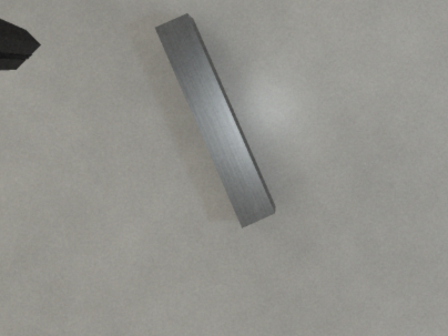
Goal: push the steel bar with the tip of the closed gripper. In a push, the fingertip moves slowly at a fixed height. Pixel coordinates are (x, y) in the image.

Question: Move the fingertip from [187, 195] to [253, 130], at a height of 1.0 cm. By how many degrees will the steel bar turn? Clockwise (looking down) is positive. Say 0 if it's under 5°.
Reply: -30
